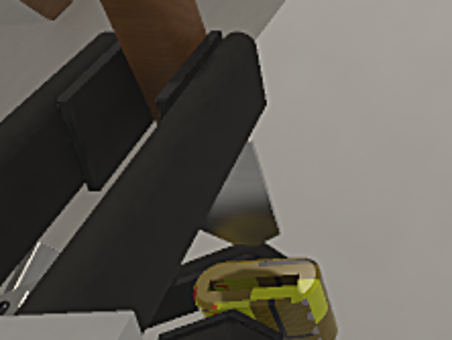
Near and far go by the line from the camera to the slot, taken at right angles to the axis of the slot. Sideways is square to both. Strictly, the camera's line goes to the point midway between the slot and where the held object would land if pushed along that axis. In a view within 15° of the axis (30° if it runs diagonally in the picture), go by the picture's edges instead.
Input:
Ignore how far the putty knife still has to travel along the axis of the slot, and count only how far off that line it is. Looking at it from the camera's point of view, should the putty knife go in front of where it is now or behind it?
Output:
front
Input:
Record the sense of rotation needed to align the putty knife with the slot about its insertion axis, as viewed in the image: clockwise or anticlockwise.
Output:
anticlockwise
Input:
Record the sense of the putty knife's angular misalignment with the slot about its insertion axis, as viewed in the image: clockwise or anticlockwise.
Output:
clockwise
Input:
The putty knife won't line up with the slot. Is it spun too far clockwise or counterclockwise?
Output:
It's spun 7° too far clockwise.
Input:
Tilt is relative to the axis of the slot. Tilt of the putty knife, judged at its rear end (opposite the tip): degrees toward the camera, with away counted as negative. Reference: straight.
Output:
2°
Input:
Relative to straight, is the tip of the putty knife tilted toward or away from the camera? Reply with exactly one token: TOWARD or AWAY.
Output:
AWAY
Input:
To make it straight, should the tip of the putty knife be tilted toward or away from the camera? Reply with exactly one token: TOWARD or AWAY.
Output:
TOWARD
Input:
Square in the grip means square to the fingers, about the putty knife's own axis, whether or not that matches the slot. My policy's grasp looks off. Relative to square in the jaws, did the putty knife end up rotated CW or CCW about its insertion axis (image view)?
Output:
CW
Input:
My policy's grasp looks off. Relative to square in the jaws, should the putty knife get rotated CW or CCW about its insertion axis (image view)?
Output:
CCW
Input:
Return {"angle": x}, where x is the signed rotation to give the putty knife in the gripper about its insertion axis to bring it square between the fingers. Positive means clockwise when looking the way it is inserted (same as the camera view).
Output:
{"angle": -5}
